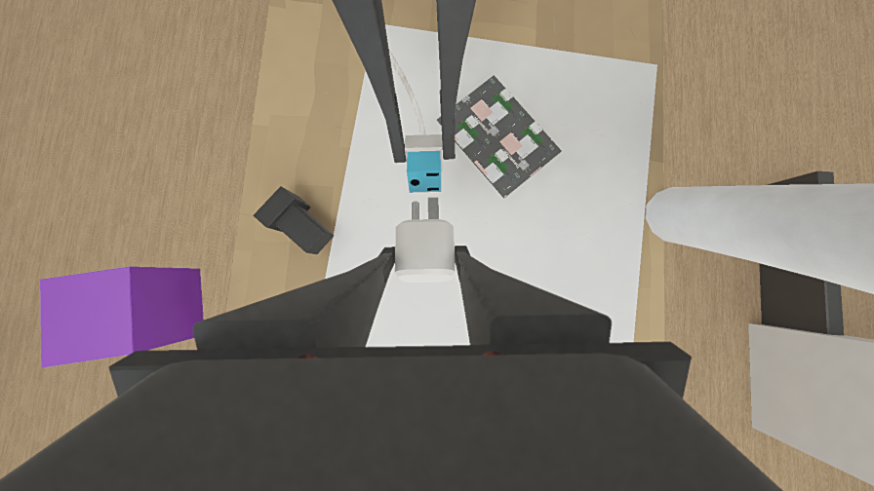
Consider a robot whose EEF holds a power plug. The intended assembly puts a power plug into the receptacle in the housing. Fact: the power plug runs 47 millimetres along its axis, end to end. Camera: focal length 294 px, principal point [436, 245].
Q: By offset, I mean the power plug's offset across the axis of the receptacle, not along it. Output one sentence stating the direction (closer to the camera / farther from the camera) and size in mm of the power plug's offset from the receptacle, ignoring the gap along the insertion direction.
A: The power plug is 6 mm farther from the camera.
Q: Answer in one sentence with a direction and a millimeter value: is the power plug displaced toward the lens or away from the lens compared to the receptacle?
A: It is displaced 6 mm away from the lens.
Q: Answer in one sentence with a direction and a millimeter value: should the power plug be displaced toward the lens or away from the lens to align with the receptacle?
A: It should be displaced 6 mm toward the lens.
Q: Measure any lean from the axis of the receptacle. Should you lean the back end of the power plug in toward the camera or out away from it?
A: toward
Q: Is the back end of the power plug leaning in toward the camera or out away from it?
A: away
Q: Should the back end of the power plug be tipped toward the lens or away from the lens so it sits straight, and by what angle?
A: Toward the lens, 16°
